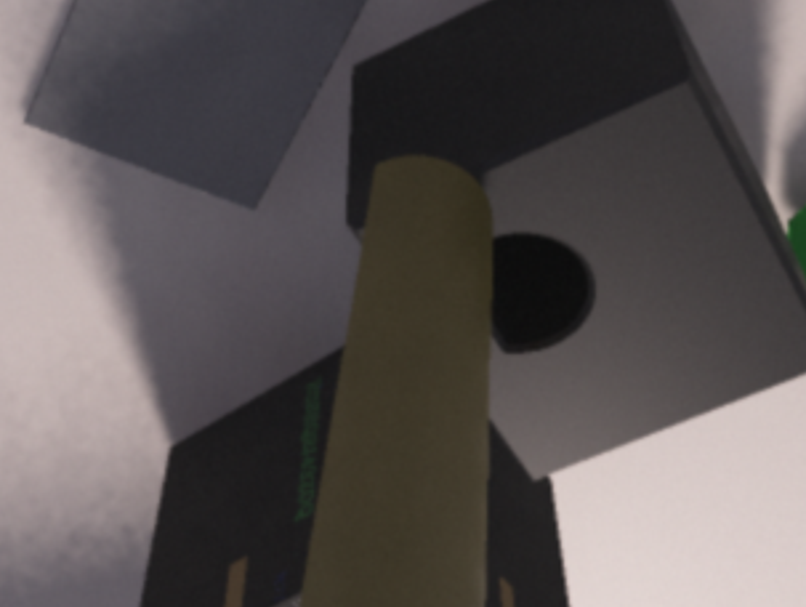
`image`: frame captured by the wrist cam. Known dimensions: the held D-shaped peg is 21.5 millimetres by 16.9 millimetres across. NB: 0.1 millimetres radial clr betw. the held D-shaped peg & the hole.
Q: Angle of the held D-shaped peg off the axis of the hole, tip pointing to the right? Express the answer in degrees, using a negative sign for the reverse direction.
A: 5
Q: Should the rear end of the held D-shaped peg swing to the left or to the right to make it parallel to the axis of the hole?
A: Right
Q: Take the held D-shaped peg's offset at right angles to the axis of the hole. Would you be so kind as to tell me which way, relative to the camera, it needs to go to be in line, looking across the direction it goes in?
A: Away from the camera
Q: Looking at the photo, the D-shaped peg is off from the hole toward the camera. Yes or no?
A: Yes
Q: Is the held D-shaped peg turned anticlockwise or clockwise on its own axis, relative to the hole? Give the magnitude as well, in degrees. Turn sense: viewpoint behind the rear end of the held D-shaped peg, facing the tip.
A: 29° clockwise
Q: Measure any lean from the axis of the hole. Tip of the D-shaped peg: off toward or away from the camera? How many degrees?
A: Away, 3°
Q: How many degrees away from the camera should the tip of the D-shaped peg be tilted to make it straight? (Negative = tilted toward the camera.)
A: -3°
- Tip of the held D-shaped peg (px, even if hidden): (418, 214)
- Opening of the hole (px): (518, 294)
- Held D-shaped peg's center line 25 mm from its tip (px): (406, 325)
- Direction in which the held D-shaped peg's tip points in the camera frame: [0.07, -0.46, 0.89]
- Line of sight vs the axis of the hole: 40°
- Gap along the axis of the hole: 0.9 mm
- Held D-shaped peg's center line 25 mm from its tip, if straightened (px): (423, 331)
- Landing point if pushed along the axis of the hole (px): (418, 210)
